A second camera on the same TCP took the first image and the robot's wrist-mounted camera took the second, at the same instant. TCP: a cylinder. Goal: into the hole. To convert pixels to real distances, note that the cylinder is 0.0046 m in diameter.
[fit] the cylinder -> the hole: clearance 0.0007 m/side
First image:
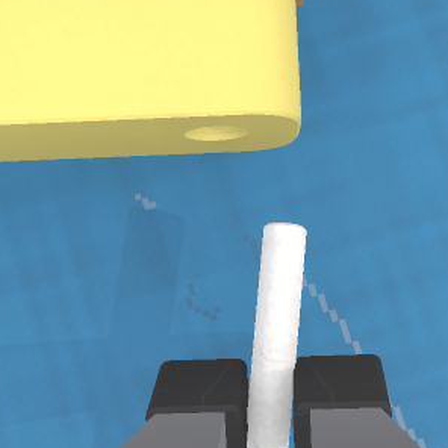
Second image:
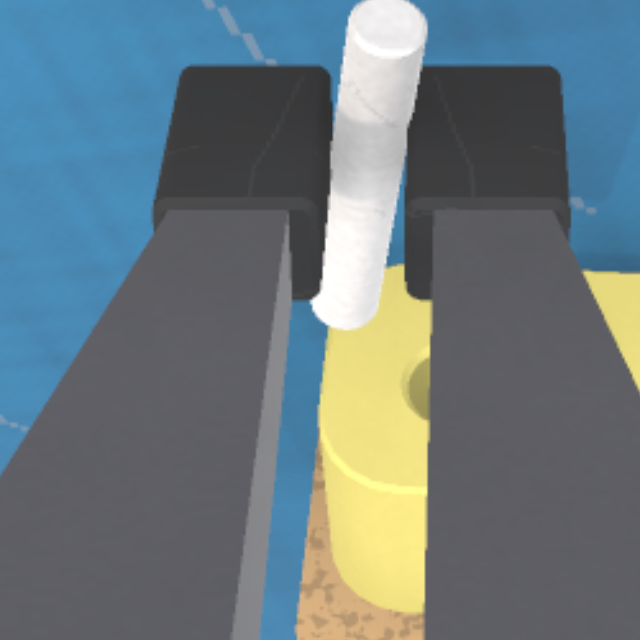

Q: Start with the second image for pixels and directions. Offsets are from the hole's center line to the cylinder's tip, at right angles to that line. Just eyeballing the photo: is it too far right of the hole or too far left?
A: It's too far left.
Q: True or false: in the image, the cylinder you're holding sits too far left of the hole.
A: True
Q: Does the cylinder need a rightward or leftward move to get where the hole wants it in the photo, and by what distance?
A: Rightward, 7.1 mm
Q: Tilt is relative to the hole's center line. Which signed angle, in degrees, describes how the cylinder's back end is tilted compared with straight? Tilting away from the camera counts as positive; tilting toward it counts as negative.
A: -3°
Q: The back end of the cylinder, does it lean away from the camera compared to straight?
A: No
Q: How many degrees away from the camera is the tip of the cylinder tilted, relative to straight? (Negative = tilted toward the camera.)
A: 3°
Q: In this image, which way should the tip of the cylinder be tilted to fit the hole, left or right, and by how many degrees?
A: Right, 7 degrees
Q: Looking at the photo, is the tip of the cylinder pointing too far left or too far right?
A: It's pointing too far left.
